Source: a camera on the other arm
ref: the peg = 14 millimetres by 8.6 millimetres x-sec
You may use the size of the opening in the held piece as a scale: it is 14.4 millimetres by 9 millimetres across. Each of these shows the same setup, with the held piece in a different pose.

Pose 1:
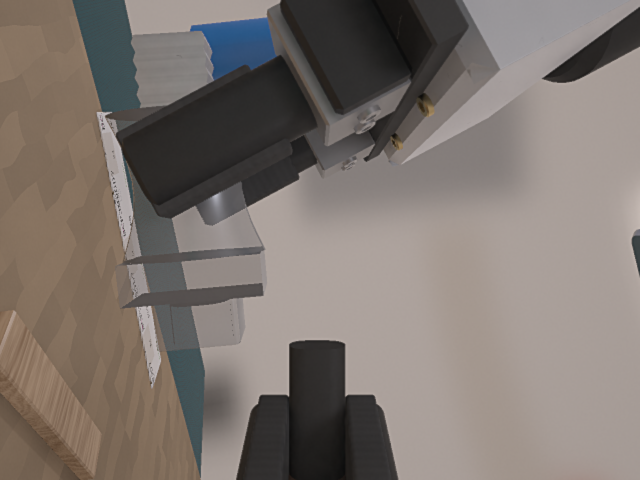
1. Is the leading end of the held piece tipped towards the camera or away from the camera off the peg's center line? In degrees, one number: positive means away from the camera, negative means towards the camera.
+4
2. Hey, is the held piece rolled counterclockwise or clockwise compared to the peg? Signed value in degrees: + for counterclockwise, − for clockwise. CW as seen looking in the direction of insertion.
+3
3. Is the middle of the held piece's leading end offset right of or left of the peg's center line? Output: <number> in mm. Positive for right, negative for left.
-27.7
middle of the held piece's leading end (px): [204, 339]
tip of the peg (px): [317, 344]
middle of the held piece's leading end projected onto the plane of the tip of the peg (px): [204, 344]

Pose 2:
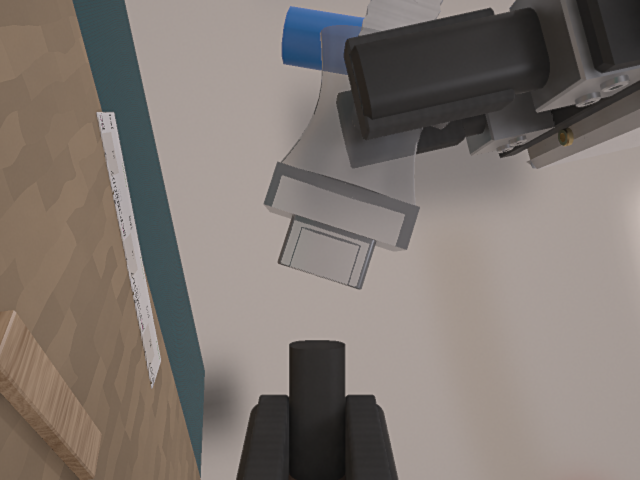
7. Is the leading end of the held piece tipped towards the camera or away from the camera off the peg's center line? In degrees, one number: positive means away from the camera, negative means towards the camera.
-5
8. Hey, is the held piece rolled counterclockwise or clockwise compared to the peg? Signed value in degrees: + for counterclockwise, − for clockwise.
0
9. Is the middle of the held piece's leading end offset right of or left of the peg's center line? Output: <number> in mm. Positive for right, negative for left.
+0.3
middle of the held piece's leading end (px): [318, 275]
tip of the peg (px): [317, 344]
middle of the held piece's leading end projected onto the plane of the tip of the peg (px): [318, 352]

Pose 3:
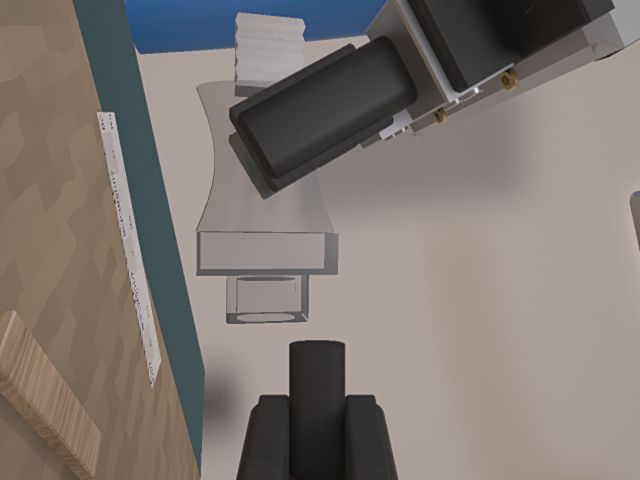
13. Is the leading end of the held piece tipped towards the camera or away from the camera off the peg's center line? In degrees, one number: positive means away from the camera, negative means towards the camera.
0
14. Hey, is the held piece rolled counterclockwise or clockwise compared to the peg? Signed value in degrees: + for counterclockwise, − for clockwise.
+11
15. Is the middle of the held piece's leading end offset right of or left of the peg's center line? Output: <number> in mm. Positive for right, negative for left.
-12.6
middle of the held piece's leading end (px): [265, 317]
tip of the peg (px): [317, 344]
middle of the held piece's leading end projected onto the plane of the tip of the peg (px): [265, 344]

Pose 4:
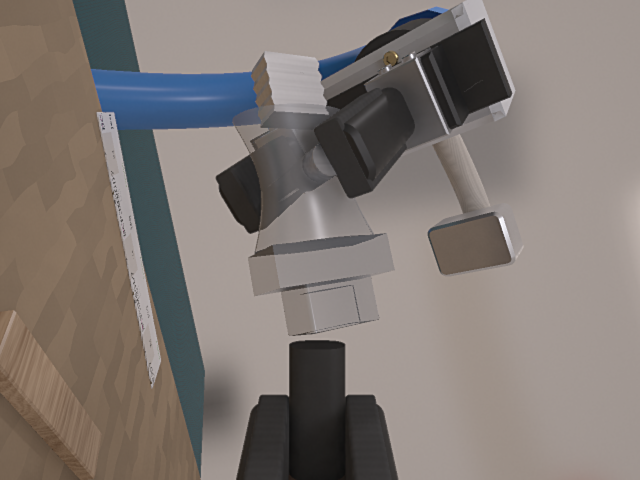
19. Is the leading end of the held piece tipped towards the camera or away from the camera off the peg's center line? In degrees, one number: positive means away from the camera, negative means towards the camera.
-10
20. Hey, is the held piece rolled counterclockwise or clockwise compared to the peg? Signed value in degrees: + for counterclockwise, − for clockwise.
+30
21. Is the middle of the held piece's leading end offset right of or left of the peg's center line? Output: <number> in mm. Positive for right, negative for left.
+4.1
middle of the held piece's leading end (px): [333, 327]
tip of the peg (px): [317, 344]
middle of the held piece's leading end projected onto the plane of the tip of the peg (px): [333, 344]

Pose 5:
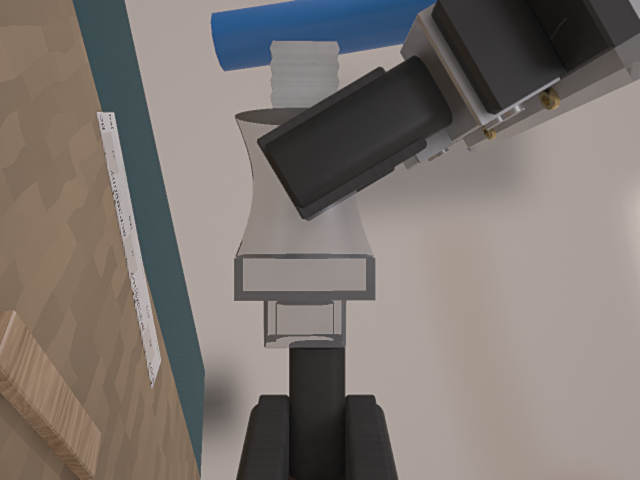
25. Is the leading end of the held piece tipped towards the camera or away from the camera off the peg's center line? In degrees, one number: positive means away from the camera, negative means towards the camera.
0
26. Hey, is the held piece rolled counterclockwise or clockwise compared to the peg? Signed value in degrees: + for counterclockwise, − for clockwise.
+2
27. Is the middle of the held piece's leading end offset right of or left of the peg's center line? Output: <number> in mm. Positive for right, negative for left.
-3.0
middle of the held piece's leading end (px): [304, 340]
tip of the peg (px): [317, 344]
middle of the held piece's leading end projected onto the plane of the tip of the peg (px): [304, 344]

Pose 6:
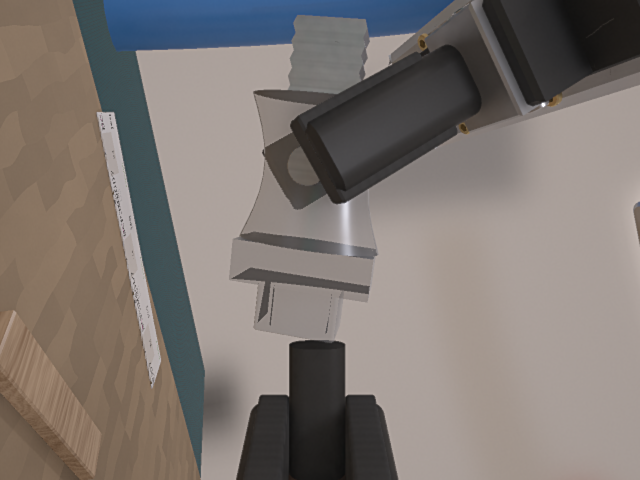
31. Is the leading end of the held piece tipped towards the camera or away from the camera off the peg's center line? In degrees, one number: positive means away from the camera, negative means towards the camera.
+7
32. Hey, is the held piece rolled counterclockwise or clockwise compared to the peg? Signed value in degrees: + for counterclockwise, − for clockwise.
-10
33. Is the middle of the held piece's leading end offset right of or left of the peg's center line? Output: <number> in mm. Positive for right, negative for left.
-4.7
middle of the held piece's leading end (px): [298, 327]
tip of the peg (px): [317, 344]
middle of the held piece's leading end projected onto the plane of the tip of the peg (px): [298, 344]

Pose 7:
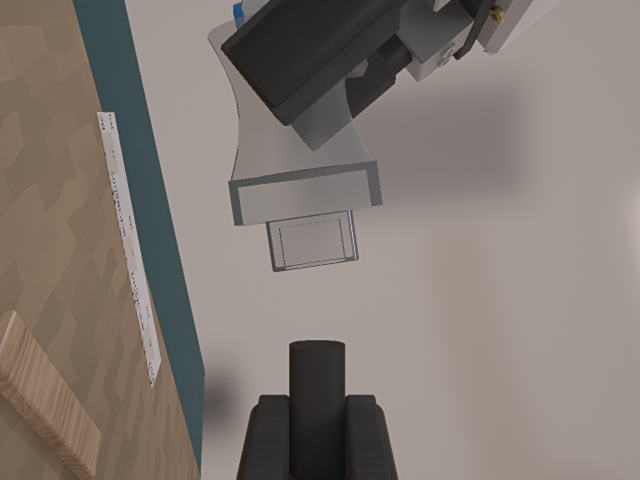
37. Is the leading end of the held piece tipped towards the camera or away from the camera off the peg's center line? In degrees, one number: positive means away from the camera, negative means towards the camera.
0
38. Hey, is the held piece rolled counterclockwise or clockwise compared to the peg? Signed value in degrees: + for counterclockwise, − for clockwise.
+2
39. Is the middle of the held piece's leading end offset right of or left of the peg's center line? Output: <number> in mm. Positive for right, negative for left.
-0.5
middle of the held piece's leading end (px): [315, 263]
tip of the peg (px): [317, 344]
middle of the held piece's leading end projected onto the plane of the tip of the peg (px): [315, 350]

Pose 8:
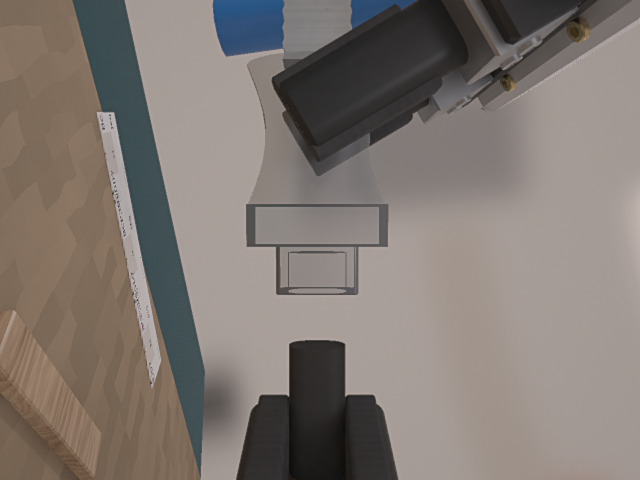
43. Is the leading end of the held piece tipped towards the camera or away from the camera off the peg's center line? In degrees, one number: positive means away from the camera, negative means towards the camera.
0
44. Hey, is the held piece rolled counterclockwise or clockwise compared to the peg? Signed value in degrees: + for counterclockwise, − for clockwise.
0
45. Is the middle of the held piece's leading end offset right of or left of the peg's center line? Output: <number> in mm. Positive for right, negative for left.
0.0
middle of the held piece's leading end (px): [317, 290]
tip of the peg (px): [317, 344]
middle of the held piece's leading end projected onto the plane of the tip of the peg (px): [317, 344]
